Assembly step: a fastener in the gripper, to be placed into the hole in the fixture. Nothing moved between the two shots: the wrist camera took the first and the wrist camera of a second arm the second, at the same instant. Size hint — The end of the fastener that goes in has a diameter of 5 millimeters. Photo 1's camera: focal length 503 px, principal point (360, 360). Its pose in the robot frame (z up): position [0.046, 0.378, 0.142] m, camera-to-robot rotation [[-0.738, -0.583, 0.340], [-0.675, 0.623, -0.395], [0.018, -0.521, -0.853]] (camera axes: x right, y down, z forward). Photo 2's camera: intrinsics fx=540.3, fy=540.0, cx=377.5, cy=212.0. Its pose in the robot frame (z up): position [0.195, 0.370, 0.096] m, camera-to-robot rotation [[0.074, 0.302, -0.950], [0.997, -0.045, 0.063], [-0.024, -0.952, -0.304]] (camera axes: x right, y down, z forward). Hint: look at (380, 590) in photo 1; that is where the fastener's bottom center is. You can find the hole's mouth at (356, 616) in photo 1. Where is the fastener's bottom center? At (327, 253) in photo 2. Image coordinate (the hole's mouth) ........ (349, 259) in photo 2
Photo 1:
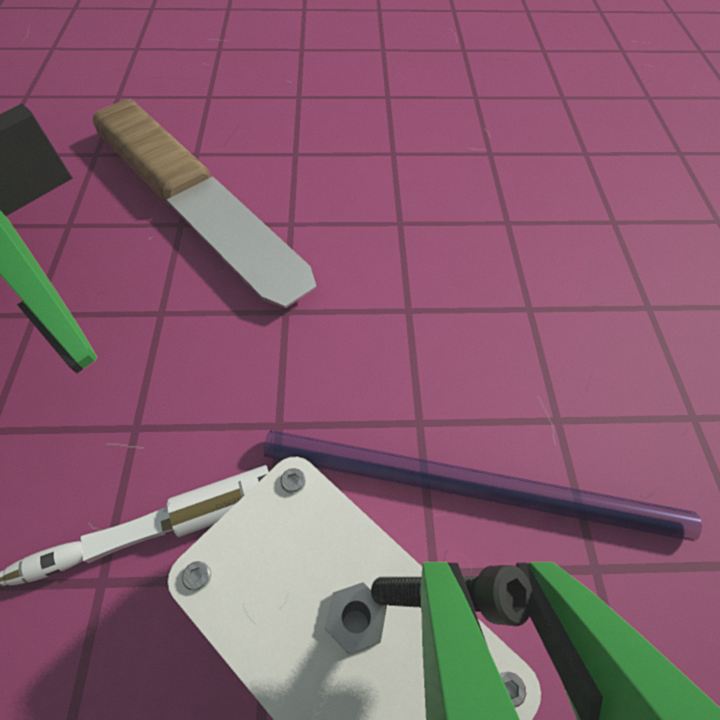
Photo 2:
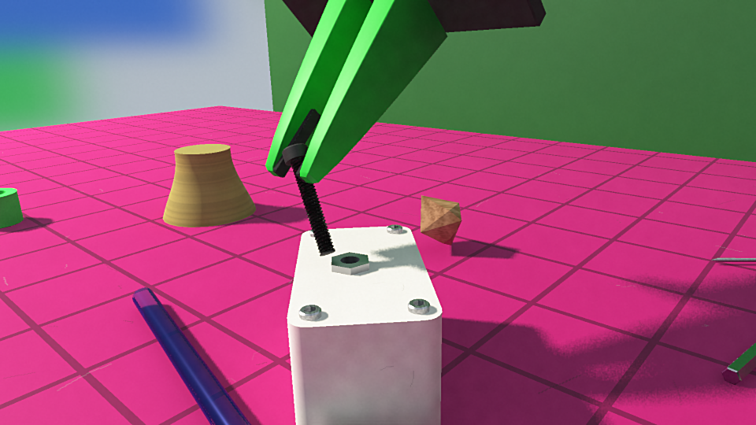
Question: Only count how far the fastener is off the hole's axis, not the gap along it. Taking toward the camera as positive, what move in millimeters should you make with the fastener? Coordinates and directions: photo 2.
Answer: 0.6 mm
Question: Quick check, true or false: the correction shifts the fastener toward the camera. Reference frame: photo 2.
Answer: True
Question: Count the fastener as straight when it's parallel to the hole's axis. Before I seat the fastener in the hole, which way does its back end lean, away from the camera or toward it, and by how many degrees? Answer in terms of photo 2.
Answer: Away from the camera, by 29 degrees.
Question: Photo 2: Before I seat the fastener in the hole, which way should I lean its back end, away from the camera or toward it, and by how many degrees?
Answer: Toward the camera, by 29 degrees.
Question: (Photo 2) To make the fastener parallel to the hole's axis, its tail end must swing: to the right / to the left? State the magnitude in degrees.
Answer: 15° right
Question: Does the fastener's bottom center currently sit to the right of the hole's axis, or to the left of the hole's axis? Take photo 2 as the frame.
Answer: left
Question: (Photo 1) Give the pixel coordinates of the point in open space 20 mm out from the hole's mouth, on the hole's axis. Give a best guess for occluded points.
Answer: (357, 605)
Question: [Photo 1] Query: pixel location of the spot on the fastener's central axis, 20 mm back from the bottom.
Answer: (452, 593)
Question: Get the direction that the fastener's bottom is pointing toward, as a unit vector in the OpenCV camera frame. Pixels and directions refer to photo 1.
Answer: [-0.53, 0.34, 0.78]
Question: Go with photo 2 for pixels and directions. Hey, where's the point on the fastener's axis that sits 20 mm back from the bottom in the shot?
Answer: (307, 189)
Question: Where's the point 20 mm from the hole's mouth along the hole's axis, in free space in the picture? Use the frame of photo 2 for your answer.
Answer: (347, 193)
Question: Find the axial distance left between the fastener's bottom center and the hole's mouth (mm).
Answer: 2.0
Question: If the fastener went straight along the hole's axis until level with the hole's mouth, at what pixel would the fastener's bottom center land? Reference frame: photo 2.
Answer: (328, 260)
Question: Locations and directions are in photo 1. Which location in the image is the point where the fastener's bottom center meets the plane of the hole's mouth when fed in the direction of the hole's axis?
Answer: (380, 592)
